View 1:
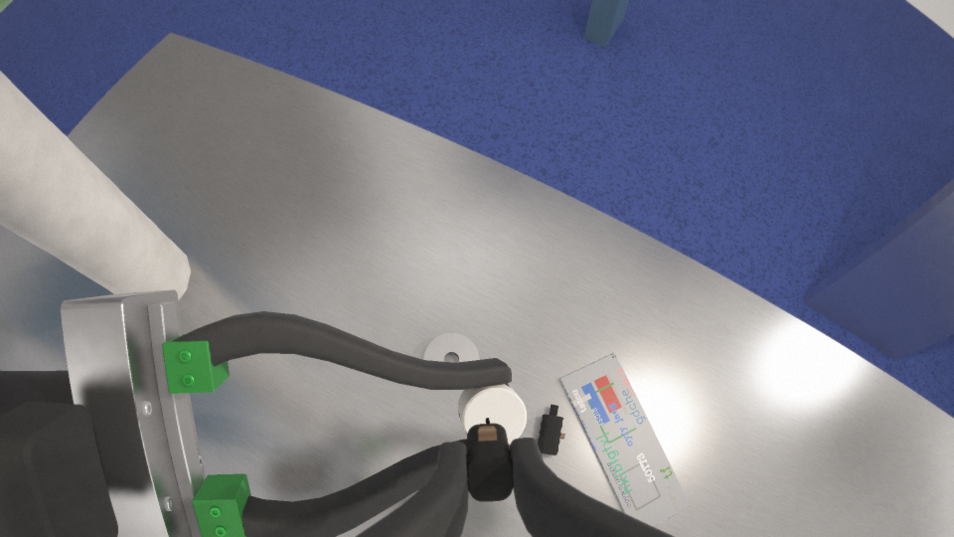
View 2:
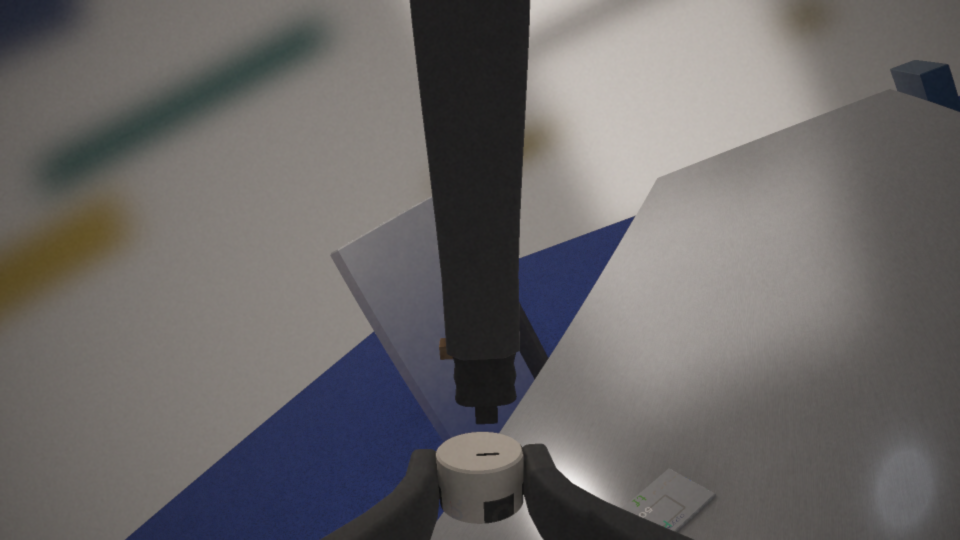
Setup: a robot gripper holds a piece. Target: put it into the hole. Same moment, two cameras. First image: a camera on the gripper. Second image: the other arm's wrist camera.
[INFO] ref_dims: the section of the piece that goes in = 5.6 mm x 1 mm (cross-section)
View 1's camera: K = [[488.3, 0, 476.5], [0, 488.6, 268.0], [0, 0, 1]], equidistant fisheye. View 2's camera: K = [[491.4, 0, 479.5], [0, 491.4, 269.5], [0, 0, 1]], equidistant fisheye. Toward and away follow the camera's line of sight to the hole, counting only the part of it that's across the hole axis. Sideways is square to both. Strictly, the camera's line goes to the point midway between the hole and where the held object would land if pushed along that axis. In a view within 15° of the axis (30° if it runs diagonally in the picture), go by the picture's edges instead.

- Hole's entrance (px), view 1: [487, 425]
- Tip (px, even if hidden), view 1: [486, 435]
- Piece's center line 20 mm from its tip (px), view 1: [488, 458]
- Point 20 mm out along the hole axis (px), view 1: [497, 445]
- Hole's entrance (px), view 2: [487, 454]
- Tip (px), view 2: [486, 423]
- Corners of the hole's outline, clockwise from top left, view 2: [476, 453], [499, 452], [499, 455], [476, 456]
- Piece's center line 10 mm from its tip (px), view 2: [485, 388]
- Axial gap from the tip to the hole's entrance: 10.1 mm
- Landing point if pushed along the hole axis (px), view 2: [488, 458]
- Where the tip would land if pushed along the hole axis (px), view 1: [482, 426]
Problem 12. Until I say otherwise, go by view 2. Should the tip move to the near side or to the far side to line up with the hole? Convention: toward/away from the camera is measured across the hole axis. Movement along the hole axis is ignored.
Far side
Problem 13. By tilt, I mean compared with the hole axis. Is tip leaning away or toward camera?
away
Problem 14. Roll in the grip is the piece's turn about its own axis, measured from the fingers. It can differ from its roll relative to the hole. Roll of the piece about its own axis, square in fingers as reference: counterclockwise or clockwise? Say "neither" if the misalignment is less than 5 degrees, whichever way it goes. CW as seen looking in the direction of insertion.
neither
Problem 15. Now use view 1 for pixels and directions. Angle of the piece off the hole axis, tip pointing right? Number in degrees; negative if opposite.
7
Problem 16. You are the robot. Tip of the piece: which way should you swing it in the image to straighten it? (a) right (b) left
b
